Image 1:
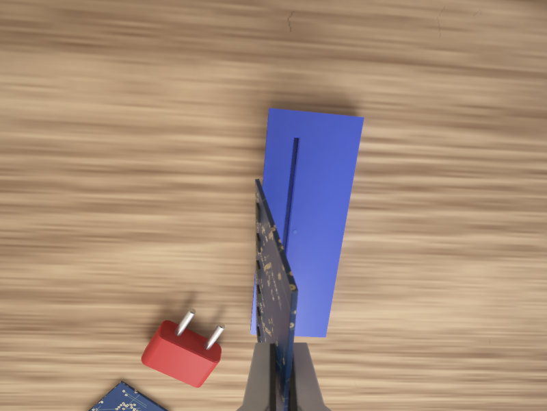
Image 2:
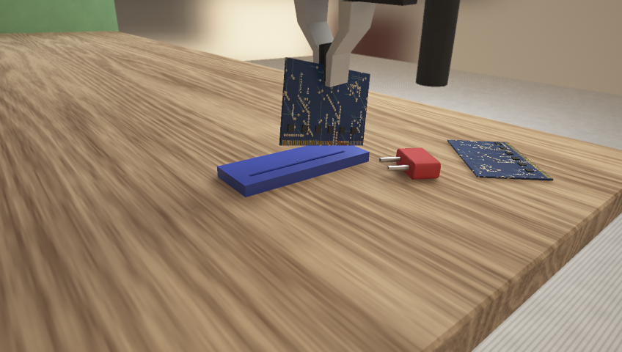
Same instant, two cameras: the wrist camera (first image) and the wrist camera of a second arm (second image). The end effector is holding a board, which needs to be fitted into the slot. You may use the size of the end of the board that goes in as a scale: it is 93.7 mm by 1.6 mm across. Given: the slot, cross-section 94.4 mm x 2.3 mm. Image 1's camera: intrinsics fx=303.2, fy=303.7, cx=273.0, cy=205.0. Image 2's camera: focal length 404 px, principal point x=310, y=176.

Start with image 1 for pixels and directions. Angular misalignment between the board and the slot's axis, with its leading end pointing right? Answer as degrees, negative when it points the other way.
-7
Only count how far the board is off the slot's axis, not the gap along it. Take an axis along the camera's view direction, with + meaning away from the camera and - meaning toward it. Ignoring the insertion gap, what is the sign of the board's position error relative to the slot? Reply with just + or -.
+
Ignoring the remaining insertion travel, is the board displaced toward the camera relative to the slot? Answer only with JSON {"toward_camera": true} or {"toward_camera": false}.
{"toward_camera": false}
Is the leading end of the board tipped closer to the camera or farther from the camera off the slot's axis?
closer
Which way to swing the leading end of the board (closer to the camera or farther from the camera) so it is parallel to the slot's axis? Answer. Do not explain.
farther
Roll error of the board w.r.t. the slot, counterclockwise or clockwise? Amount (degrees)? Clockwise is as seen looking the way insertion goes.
5° counterclockwise
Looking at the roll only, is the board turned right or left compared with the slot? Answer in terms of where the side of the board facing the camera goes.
left
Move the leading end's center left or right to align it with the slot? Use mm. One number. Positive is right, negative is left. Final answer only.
+16.1
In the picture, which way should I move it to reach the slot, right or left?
right
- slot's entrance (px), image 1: x=286, y=231
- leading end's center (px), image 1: x=257, y=268
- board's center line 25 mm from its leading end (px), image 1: x=266, y=309
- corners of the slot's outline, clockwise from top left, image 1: x=293, y=141, x=298, y=141, x=279, y=306, x=275, y=306
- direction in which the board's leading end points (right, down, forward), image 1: [-0.19, -0.49, 0.85]
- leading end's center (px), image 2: x=325, y=145
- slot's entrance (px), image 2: x=300, y=162
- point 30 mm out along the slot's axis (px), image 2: x=301, y=126
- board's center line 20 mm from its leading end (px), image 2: x=327, y=120
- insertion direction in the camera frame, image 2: [-0.03, 0.92, 0.40]
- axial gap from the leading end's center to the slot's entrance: 15.8 mm
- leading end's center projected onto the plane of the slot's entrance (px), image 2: x=324, y=164
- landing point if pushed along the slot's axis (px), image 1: x=257, y=253
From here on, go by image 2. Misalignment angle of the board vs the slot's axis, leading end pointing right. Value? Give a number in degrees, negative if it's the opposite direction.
-3
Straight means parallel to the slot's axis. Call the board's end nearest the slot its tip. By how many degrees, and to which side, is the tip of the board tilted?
3° to the left
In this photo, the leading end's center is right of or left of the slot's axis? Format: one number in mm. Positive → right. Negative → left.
+19.3
